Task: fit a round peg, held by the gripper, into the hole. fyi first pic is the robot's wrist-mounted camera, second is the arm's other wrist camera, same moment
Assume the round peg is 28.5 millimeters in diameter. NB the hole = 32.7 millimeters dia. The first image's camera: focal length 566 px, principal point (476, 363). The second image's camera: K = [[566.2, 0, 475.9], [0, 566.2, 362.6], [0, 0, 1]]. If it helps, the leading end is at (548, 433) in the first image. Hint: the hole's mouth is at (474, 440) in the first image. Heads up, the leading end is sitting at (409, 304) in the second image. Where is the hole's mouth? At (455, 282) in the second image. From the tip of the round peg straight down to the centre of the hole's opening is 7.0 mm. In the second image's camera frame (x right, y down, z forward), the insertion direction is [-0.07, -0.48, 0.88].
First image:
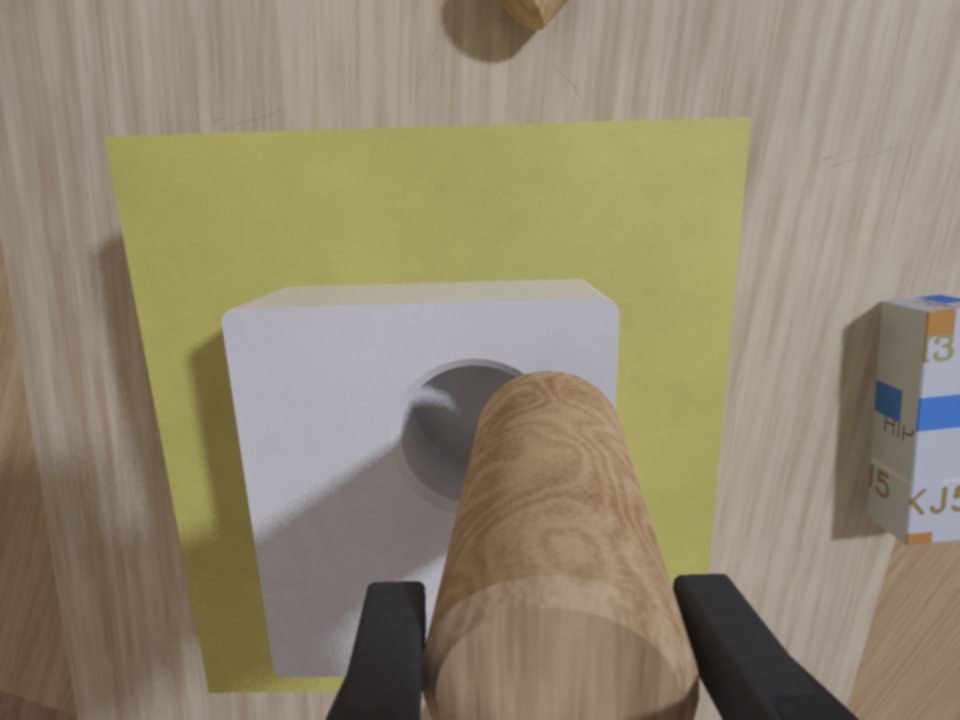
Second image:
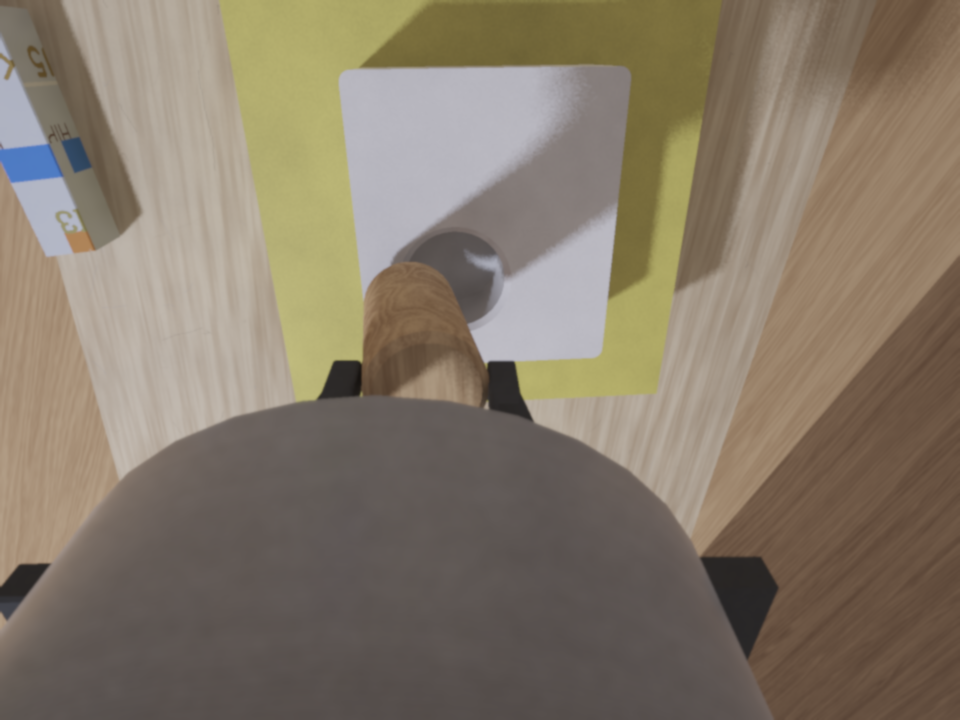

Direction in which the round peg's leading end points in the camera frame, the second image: [-0.17, -0.41, 0.89]
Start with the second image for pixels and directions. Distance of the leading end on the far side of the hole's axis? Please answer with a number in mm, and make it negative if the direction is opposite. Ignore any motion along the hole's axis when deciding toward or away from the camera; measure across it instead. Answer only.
4.5
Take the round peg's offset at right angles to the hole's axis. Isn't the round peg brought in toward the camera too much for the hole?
No
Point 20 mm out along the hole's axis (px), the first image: (473, 483)
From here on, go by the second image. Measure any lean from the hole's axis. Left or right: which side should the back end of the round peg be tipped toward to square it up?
Left
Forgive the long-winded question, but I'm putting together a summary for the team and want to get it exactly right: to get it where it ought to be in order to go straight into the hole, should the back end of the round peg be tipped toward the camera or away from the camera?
Away
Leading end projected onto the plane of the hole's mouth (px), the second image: (409, 296)
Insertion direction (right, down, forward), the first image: [0.01, -0.26, 0.96]
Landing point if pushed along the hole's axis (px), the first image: (544, 421)
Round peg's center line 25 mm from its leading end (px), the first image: (550, 502)
